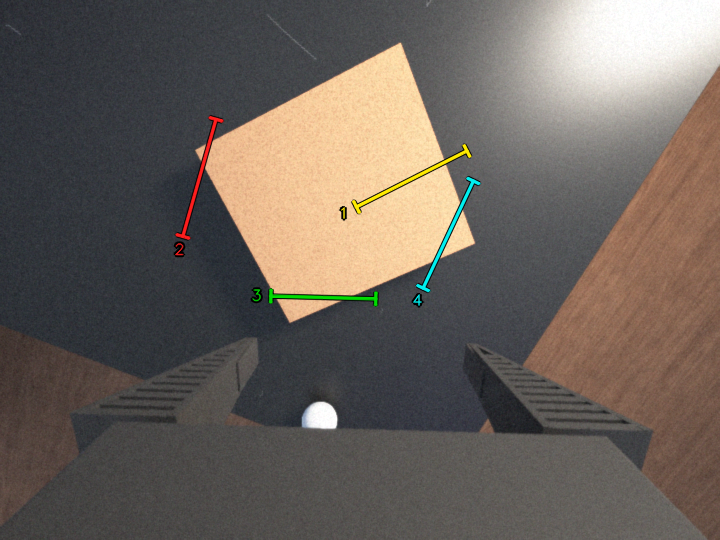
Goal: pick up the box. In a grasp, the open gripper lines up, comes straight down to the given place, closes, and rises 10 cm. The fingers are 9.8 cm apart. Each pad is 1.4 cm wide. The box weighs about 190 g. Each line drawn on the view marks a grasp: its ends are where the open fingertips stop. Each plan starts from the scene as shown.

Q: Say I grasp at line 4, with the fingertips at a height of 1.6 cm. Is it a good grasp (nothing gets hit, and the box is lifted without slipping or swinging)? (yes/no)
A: no

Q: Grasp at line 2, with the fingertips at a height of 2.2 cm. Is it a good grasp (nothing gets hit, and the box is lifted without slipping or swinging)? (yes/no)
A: no
